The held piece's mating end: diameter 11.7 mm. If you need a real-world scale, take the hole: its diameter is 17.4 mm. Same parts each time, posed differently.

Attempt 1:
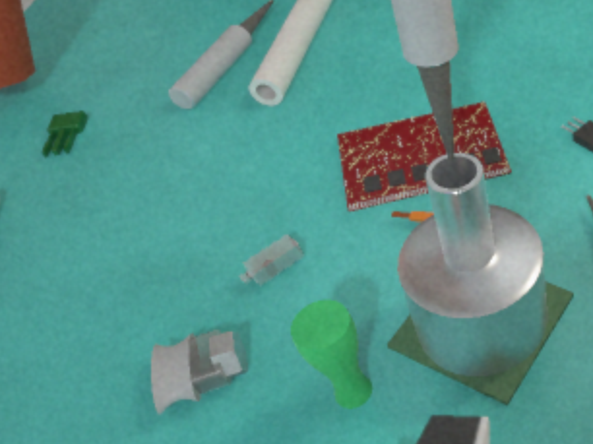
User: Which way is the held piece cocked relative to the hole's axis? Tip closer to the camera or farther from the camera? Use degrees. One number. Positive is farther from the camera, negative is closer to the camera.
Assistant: 0

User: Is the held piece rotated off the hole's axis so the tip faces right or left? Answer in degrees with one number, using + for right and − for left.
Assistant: 0

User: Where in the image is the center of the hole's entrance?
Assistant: (454, 172)

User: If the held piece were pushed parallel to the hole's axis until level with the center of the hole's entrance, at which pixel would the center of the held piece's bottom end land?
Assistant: (454, 172)

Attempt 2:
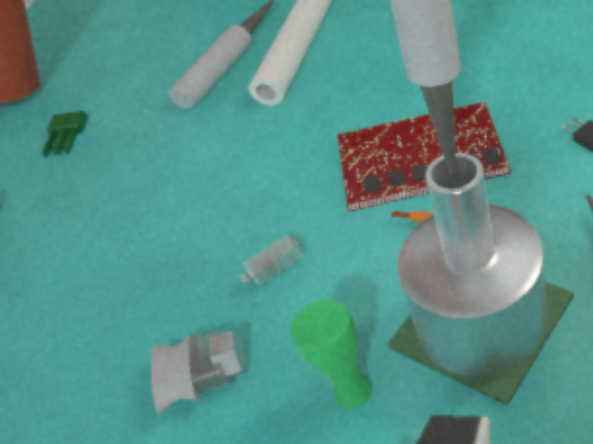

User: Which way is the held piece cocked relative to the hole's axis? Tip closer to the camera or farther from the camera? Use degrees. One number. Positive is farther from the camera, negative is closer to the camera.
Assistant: -1

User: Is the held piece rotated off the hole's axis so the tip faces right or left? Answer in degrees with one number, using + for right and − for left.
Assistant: 0

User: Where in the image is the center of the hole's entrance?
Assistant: (454, 172)

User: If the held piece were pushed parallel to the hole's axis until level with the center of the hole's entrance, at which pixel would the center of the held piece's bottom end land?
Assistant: (453, 177)
